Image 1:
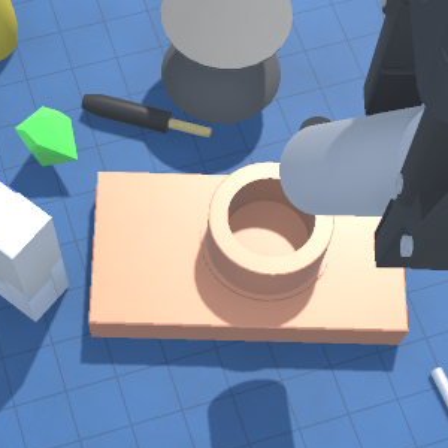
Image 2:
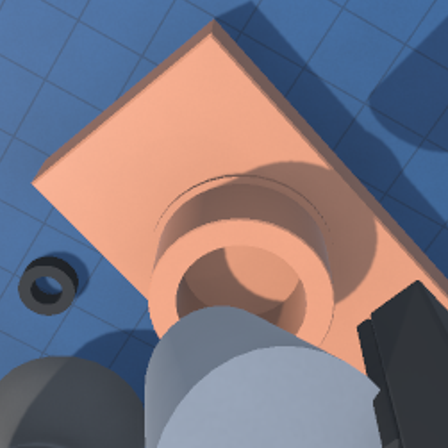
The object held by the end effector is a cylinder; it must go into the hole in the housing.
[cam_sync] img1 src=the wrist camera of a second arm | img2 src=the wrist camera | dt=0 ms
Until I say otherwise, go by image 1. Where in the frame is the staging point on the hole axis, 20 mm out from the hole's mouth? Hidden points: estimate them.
(278, 189)
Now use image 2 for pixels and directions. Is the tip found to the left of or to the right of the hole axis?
Left
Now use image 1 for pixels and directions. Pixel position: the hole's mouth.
(271, 216)
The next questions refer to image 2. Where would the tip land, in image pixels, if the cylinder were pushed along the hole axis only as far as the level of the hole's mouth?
(226, 262)
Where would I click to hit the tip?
(220, 386)
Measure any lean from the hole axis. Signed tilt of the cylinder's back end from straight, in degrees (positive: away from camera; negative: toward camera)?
-32°
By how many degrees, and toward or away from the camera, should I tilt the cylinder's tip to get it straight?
32 degrees, toward the camera.
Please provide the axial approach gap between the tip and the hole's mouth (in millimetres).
41 mm
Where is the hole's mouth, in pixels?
(241, 303)
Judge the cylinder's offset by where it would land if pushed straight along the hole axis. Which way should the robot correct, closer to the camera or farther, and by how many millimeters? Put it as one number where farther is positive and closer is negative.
+11 mm
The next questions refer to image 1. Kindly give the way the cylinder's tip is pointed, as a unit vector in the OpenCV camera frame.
[-0.32, -0.16, 0.93]
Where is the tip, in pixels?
(319, 170)
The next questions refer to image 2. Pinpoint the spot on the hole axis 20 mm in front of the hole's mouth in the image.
(240, 361)
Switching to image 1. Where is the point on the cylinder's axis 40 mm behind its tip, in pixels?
(387, 165)
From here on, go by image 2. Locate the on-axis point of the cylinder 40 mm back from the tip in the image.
(249, 435)
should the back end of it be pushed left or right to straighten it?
left
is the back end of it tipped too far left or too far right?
right
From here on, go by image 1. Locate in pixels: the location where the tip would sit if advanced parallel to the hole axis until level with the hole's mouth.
(301, 229)
